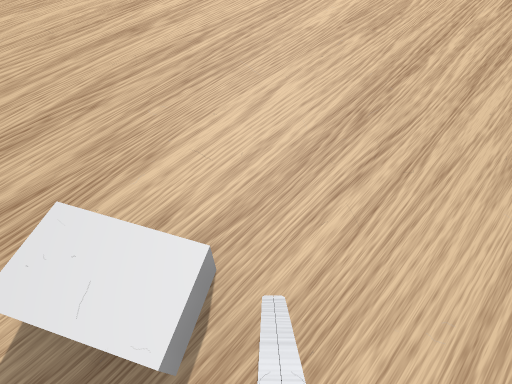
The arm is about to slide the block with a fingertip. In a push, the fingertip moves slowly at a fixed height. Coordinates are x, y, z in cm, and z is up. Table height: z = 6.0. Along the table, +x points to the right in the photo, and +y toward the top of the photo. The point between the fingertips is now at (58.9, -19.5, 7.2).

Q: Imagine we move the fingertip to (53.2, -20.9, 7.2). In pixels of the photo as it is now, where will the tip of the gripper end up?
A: (146, 333)

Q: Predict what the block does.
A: It slides, and turns clockwise by about 20° (seen from above).
